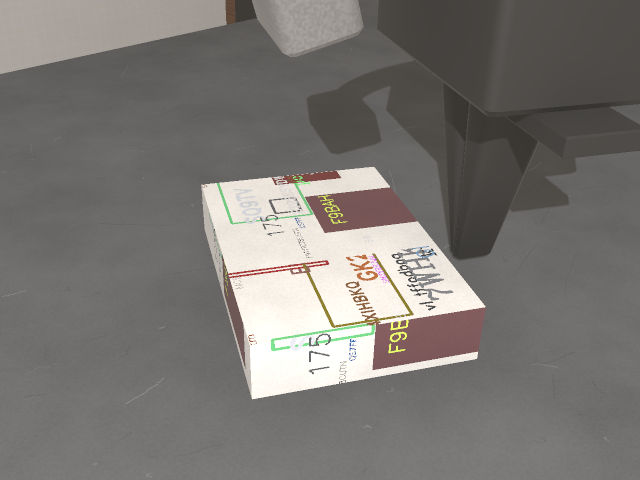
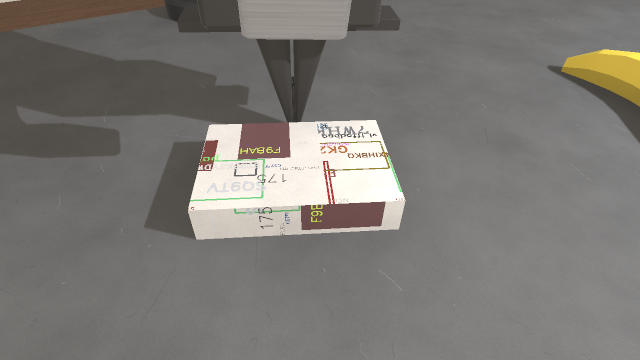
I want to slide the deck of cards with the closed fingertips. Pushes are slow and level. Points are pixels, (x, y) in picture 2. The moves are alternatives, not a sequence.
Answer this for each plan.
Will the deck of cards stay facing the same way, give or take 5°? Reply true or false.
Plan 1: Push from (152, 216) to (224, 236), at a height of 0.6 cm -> false
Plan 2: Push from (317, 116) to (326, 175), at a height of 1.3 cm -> false
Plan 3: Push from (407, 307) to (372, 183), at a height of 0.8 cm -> false
